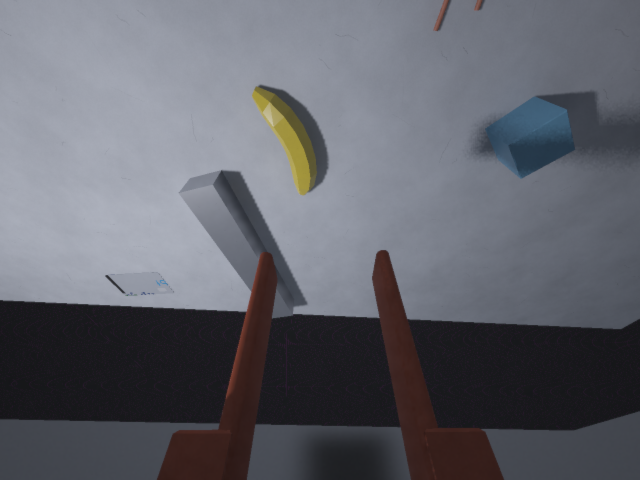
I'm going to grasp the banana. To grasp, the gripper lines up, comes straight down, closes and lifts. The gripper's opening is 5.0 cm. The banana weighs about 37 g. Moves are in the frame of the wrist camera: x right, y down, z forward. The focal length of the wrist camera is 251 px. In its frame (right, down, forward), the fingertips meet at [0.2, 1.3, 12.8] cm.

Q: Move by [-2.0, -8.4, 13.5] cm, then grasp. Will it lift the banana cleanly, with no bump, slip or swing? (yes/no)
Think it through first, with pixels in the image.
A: Open fingertips: [279, 172] and [327, 171]
Their height above the table: 0.8 cm
Way in: clear.
The fingers overlap it by 1.5 cm from their tips.
Width at the pads: 2.6 cm
Once gripped, the pads press on it head-on.
Weight: about 37 g
Center of mass: [293, 147], 2.9 cm horizontally from the middle of where it's gripped
The pads can hold that.
Answer: yes
